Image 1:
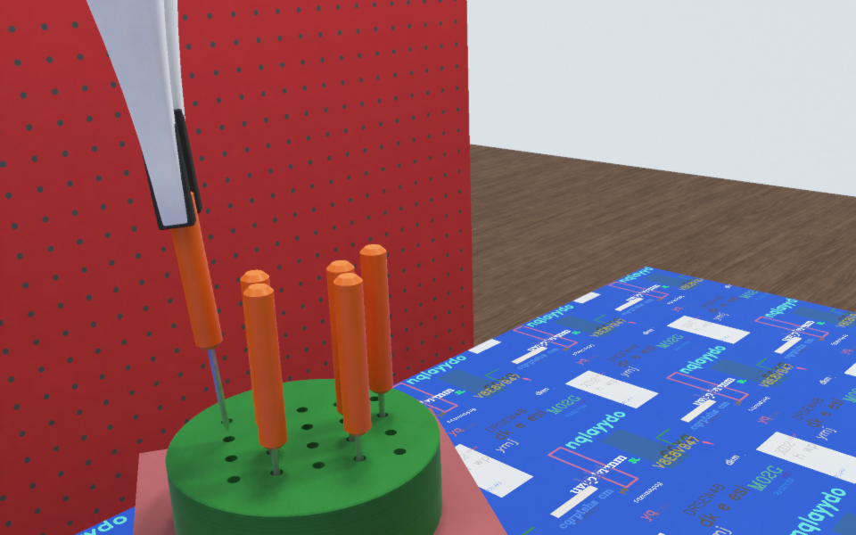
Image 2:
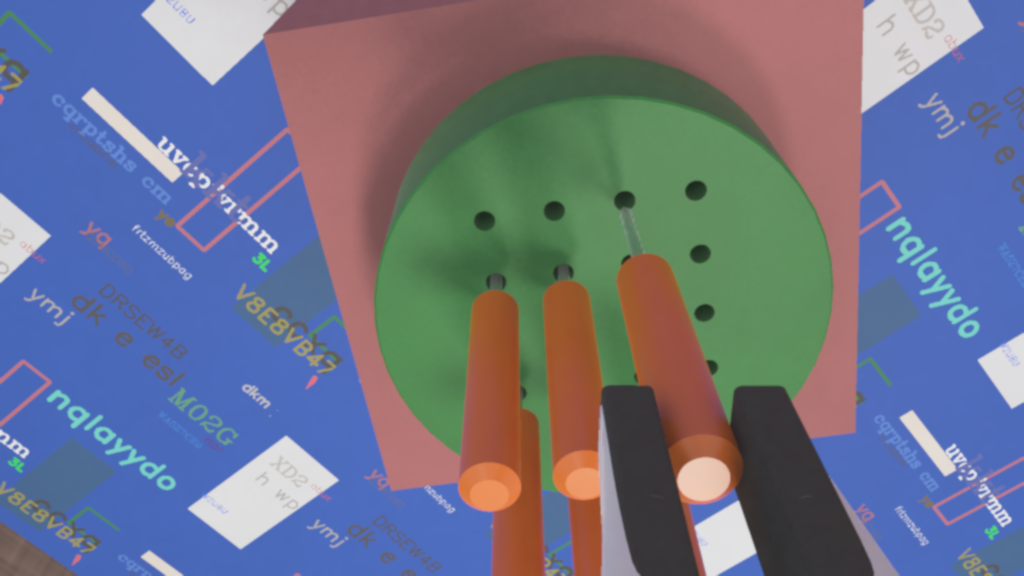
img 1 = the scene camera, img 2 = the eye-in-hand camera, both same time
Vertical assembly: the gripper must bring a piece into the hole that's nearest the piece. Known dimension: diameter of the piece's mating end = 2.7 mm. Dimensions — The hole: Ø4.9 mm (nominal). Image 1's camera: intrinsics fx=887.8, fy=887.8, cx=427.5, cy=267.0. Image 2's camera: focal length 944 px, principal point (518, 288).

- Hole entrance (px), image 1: (229, 439)
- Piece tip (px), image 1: (227, 432)
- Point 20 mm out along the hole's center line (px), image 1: (223, 394)
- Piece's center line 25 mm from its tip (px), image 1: (216, 376)
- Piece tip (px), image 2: (623, 207)
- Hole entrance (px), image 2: (624, 200)
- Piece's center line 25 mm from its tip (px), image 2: (636, 249)
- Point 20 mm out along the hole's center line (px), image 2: (635, 239)
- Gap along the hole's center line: 3.6 mm
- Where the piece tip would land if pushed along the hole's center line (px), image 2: (622, 200)
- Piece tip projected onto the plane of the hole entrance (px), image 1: (228, 439)
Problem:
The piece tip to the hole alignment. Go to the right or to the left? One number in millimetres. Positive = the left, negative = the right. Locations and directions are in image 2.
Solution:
-0.6
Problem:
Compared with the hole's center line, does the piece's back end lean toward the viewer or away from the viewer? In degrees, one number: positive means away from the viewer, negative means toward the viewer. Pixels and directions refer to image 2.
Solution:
-4
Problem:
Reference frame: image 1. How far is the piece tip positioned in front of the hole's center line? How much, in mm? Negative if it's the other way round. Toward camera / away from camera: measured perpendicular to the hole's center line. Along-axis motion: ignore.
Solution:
0.6
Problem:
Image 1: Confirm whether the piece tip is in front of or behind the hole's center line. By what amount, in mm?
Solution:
0.6 mm in front
